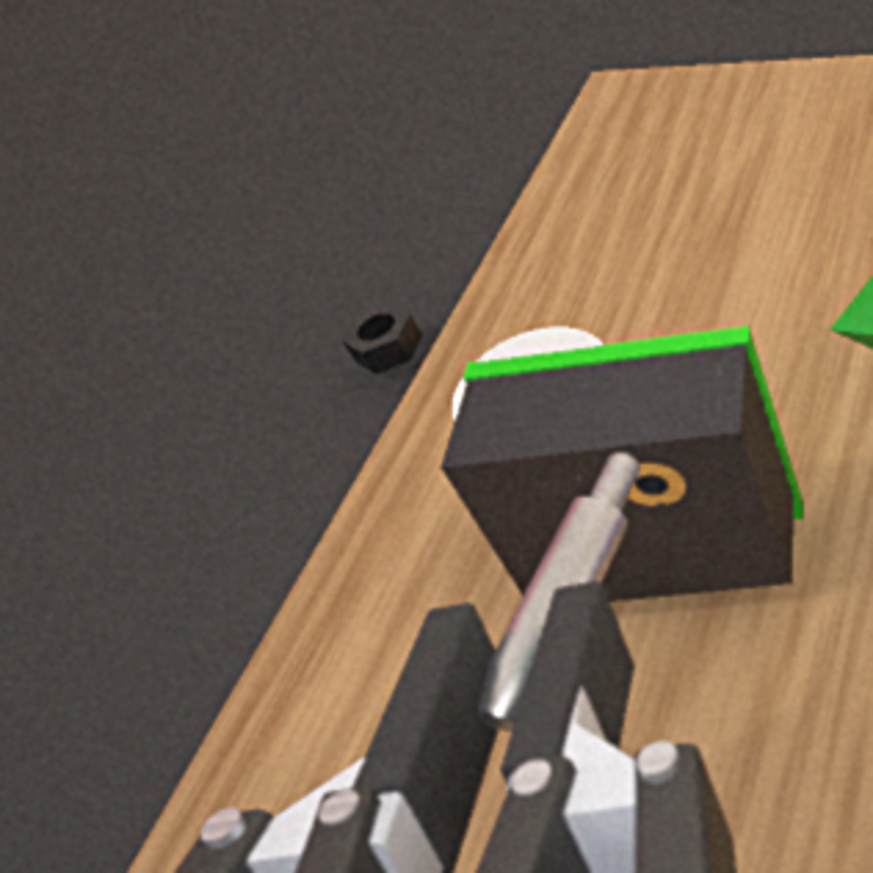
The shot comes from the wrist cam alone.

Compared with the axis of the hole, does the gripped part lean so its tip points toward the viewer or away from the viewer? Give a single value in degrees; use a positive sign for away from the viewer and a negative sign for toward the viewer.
-8
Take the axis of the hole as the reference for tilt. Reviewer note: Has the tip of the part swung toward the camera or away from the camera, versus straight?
The tip has swung 8° toward the camera.
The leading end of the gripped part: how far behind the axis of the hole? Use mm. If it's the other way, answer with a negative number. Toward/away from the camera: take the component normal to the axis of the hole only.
-10.1
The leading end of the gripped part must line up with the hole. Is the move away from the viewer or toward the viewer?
away
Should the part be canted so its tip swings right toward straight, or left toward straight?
Left
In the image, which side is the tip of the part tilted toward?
Right
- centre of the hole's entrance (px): (652, 484)
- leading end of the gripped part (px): (627, 460)
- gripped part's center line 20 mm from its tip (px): (576, 562)
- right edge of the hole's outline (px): (669, 487)
